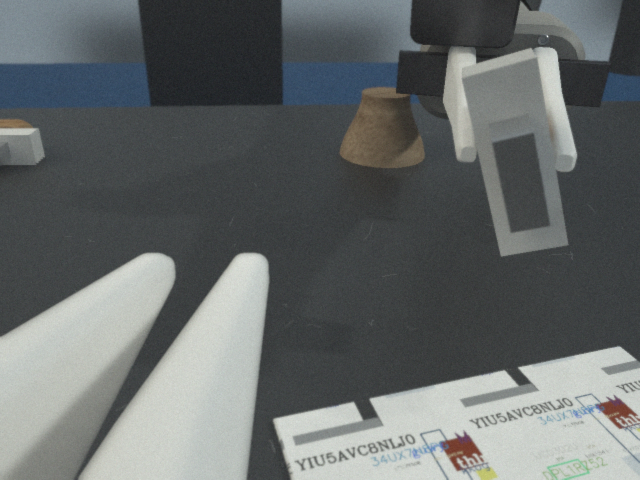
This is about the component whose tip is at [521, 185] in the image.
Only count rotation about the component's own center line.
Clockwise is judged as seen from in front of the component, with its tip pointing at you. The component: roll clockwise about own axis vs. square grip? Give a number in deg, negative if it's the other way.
-20
